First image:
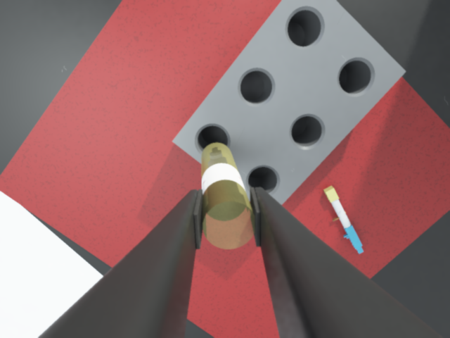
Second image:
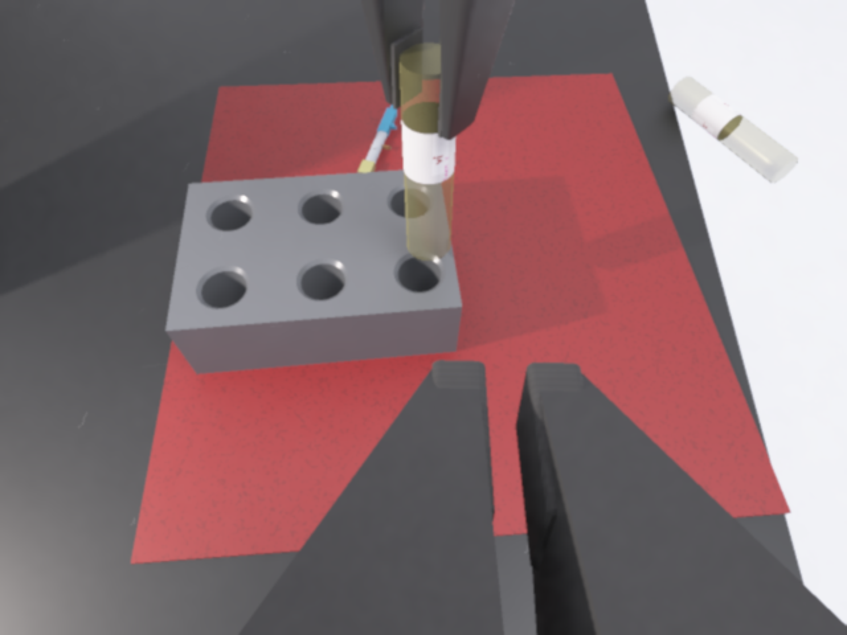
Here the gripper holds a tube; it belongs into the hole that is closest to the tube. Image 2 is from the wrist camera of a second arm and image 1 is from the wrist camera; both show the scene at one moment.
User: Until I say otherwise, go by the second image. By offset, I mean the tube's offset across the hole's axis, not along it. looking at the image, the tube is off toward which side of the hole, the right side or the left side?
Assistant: the right side
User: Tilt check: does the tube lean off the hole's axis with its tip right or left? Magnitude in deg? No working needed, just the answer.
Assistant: Right, 1 degree
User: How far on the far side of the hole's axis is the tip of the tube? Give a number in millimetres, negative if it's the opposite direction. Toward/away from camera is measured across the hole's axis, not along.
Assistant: 9
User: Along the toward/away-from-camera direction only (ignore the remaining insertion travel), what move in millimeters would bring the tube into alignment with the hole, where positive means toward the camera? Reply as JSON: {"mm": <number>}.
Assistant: {"mm": 9}
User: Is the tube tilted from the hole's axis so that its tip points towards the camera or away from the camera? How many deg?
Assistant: Towards, 4 degrees
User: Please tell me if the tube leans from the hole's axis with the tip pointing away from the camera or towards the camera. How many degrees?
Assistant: Towards, 4 degrees
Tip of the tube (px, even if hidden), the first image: (216,157)
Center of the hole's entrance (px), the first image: (212,141)
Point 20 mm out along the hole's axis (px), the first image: (211,147)
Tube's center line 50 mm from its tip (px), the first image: (221,183)
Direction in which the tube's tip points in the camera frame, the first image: [-0.09, -0.33, 0.94]
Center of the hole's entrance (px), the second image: (419,271)
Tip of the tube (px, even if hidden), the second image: (428,246)
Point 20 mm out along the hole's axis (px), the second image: (420,246)
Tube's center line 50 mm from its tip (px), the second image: (428,162)
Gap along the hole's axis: 10 mm
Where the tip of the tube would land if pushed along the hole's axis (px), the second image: (428,258)
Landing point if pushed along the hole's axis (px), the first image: (216,154)
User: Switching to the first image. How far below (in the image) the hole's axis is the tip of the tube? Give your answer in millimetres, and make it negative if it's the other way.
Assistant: 9
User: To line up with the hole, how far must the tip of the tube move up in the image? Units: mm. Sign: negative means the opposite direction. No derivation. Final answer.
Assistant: 9
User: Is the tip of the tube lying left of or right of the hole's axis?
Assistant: Right
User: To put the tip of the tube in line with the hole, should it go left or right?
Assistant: Left
